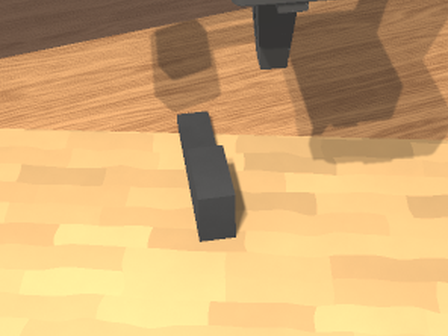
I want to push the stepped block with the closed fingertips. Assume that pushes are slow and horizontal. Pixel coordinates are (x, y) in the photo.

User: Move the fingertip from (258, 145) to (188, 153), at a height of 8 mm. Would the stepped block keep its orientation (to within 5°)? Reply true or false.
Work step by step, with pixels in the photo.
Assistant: In the photo, it goes mostly left.
The center of mass is at (207, 178). Projected to the push's height, it's at (207, 186).
The push's line passes above the center of mass.
Pushing left, above the center of mass, turns it counterclockwise.
Answer: false
